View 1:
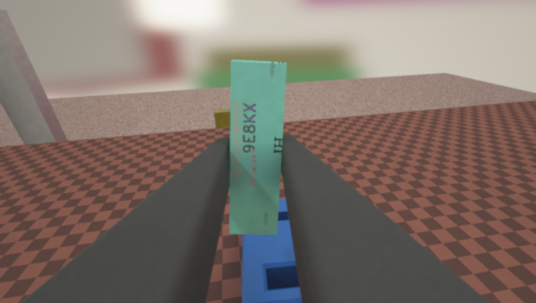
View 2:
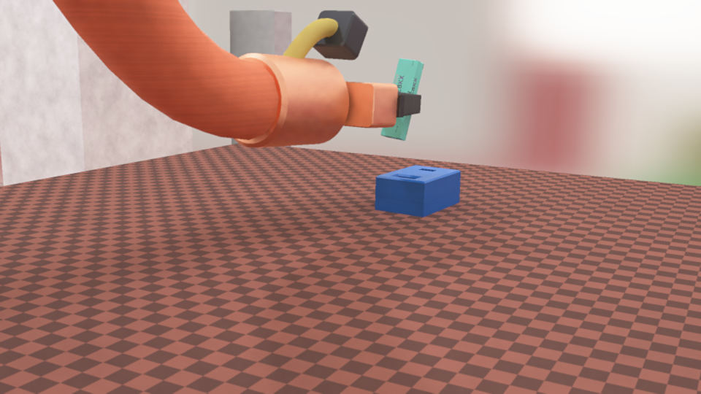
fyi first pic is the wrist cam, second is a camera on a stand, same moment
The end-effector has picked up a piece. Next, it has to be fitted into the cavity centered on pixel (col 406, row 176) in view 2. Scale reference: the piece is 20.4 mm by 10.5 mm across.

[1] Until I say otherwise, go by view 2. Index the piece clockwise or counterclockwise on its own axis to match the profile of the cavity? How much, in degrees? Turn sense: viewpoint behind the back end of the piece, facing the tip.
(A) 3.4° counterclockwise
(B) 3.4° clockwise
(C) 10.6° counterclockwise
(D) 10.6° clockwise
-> A
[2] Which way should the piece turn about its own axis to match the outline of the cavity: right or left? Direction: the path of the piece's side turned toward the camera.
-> right
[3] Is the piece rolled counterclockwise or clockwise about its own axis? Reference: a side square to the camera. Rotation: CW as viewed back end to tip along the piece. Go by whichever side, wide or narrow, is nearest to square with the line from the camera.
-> clockwise
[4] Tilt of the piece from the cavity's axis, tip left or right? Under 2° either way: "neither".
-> left
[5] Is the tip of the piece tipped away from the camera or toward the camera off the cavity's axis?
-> toward
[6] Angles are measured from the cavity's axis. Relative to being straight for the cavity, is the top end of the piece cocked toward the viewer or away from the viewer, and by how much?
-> Away from the viewer, 11.0°
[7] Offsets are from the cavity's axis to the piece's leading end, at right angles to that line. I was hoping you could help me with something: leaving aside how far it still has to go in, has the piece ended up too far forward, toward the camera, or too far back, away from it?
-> back
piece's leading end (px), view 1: (253, 228)
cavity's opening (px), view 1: (287, 274)
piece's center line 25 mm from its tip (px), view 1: (255, 176)
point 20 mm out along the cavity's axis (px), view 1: (288, 247)
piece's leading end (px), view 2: (392, 138)
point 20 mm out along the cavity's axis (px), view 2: (406, 154)
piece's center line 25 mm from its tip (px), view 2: (399, 110)
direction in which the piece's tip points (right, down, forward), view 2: [-0.24, 0.97, 0.03]
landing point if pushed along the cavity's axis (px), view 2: (391, 174)
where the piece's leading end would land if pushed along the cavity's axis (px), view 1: (257, 274)
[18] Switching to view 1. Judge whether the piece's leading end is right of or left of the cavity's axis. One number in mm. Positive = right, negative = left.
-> -16
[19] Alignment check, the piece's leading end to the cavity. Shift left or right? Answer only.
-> right
